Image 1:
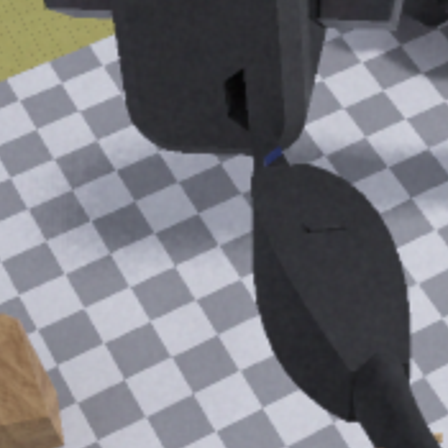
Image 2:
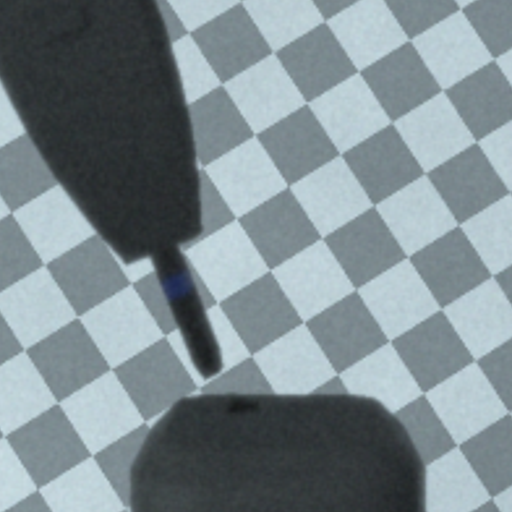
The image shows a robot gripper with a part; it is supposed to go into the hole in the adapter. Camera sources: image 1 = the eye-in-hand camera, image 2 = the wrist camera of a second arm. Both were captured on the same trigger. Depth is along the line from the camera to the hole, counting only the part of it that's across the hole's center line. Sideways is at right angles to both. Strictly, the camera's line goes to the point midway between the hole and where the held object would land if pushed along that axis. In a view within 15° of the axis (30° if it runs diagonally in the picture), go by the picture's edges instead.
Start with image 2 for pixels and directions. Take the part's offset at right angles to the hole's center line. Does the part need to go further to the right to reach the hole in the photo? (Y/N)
Y

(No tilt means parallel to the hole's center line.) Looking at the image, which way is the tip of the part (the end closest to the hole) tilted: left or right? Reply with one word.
right

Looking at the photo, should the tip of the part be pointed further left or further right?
It should be pointed further left.

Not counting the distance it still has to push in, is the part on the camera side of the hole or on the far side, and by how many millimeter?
On the far side, 4 mm.
